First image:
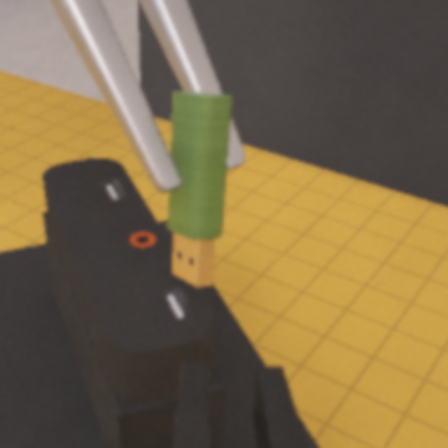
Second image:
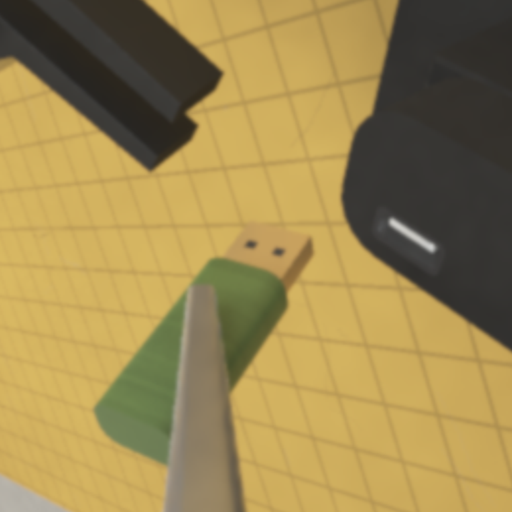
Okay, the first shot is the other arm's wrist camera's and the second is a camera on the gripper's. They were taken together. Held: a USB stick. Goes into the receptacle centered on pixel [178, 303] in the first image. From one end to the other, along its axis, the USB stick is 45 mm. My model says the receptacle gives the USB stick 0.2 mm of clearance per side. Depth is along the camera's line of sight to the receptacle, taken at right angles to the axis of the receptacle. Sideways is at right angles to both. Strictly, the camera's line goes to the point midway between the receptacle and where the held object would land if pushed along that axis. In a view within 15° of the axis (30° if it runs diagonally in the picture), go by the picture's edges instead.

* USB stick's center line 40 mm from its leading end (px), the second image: [156, 410]
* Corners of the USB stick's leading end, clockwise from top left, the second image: [250, 219], [312, 234], [315, 254], [253, 238]
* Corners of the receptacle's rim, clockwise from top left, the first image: [162, 291], [179, 288], [194, 314], [177, 318]
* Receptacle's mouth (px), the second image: [407, 240]
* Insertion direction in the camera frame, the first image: [0.00, 0.80, 0.60]
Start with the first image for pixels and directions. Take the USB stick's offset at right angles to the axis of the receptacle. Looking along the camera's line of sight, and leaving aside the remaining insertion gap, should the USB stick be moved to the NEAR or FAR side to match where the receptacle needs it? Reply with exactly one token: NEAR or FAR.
FAR
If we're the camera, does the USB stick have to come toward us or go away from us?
away from us
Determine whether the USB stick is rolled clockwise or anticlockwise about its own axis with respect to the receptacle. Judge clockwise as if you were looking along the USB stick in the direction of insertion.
Anticlockwise
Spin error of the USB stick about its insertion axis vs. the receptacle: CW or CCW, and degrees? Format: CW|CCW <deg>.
CCW 11.2
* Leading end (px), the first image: [191, 279]
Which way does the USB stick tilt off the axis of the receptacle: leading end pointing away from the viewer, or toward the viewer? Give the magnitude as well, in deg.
Toward, 19.3°
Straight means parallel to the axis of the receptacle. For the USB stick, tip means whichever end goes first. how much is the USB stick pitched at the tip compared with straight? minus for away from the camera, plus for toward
+19.3°
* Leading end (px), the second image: [282, 236]
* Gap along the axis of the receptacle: 18.5 mm
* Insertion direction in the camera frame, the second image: [0.76, -0.36, 0.54]
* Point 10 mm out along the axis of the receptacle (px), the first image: [178, 275]
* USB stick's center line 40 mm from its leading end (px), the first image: [200, 116]
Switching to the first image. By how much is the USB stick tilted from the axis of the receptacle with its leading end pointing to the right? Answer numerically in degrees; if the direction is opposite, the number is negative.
-2.0
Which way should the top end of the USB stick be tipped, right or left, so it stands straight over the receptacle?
It should be tipped left.
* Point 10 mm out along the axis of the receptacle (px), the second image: [371, 263]
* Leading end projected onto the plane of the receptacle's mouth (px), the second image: [351, 197]
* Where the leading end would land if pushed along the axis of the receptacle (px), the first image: [190, 333]
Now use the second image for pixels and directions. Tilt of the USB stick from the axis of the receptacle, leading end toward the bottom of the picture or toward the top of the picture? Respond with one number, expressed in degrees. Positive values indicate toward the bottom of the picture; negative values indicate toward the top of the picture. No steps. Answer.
-19.2
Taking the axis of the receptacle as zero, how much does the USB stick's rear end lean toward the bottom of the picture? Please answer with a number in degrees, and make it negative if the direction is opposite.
+19.2
